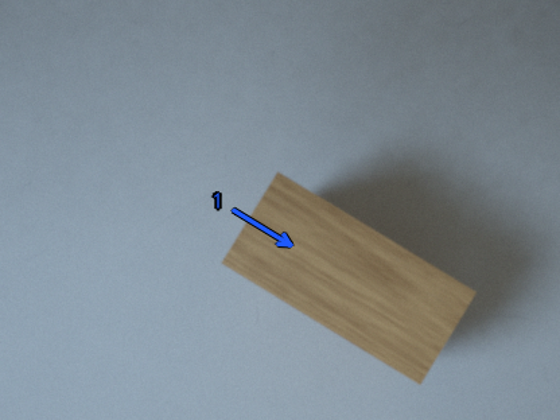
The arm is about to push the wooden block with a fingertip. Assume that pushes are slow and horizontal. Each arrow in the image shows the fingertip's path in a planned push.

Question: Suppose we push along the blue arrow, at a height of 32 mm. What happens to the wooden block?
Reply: It slides along with almost no turn.

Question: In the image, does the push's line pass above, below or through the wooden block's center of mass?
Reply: Through it

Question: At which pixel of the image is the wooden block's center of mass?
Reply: [348, 280]
